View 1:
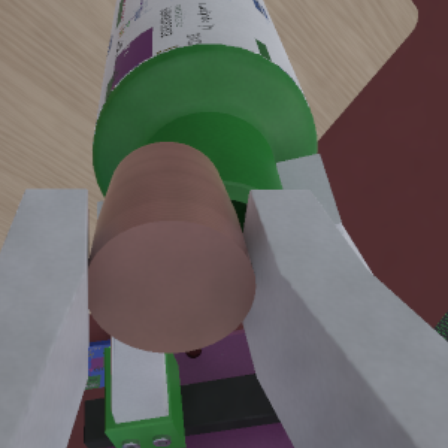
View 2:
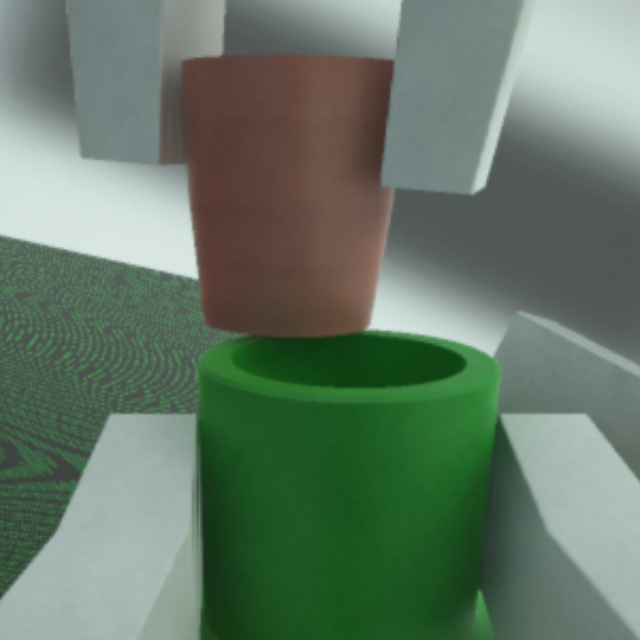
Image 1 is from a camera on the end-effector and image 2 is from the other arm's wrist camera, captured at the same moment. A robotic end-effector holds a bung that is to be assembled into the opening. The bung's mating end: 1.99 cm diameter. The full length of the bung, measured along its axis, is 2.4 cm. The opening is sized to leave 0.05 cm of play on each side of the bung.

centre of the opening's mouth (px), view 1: [214, 252]
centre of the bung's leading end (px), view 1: [165, 192]
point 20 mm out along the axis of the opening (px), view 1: [224, 338]
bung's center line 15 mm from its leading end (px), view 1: [167, 249]
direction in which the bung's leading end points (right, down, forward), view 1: [0.02, -0.58, 0.81]
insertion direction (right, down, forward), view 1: [0.03, -0.60, 0.80]
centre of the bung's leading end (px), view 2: [286, 320]
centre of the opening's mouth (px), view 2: [347, 357]
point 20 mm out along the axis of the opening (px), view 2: [357, 115]
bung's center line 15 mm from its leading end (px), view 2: [291, 165]
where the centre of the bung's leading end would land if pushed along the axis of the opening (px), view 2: [286, 327]
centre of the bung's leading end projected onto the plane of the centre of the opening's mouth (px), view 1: [165, 190]

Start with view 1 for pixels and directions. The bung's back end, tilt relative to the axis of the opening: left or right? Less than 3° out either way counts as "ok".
ok

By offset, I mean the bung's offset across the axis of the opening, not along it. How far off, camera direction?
12.7 mm too close to the camera.

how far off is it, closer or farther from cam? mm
closer, 12.7 mm

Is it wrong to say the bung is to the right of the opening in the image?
Yes

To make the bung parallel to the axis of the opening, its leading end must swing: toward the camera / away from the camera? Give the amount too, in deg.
1° toward

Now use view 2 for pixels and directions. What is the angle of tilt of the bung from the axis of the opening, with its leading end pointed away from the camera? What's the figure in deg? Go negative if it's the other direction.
-1
